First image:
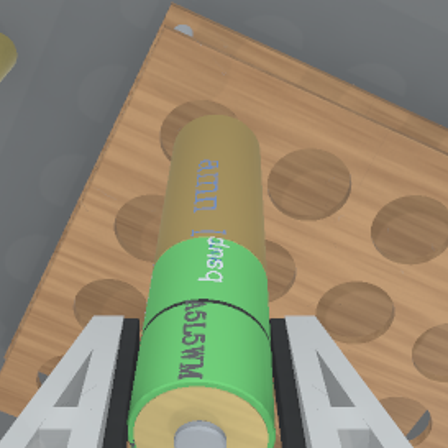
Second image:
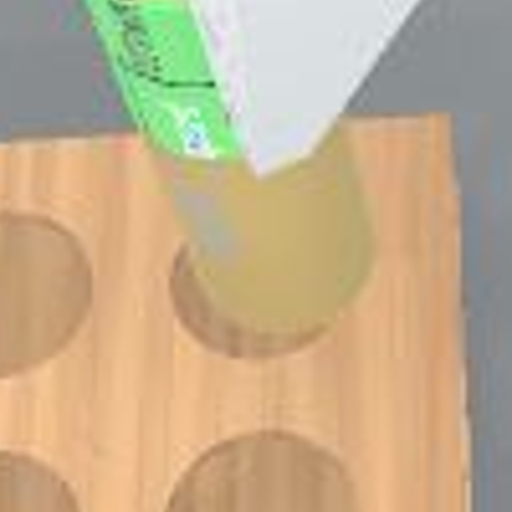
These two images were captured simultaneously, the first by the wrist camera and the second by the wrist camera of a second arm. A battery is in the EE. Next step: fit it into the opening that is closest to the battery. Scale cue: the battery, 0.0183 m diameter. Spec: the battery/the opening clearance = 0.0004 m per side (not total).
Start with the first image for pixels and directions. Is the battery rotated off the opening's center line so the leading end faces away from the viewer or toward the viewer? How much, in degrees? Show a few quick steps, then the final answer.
If it were straight, the battery would be seen about 30° from end-on
It's seen about 32° from end-on
Its rear end leans 32 - 30 = 2° away from the viewer, so its leading end points toward the viewer
Answer: 2 degrees toward
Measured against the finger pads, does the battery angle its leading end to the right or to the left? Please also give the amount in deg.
3 degrees right
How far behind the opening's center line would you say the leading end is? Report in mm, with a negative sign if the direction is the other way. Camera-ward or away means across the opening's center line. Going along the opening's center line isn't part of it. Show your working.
The first image: leading end at (216, 152), opening at (202, 138)
The second image: leading end at (286, 252), opening at (262, 276)
Let g be the gap along the axis, d the offset away from the first image's camera, and s the offset to the right in the first image
s ≈ 3.4 mm
In the first image it looks 2.5 mm out along the axis: 0.48 g + 0.88 d - 0.02 s = 2.5
In the second image it looks 2.9 mm across the axis (right is positive): -0.99 d + 0.14 s = 2.9
Solving: g = 9.8 mm, d = -2.4 mm
Answer: -2.4
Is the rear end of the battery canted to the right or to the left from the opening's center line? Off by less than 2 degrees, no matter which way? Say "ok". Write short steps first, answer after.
Leading end at (216, 152)
50 mm back along its center line: (206, 340)
If it were straight, that would be at (205, 330)
The difference has a component of 0.9 px to the right
At about 7.06 px/mm, that's 0.9 / 7.06 = 0.1 mm
Its rear end leans asin(0.1 / 50) = 0° that way
Answer: ok
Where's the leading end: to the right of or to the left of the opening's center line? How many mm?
3.4 mm right
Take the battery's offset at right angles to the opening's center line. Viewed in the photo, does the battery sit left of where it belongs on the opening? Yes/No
No
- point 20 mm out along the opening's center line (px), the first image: (197, 187)
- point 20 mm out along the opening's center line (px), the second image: (239, 188)
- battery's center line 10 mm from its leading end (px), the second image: (272, 209)
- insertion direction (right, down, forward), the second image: [-0.06, 0.54, 0.84]
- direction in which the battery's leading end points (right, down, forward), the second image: [-0.03, 0.53, 0.85]
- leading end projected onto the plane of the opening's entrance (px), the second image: (295, 293)
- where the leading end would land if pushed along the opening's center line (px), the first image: (217, 130)
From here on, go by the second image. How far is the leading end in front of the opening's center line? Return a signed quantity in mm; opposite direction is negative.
+2.9
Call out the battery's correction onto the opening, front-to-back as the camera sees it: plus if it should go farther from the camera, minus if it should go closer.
+2.9 mm
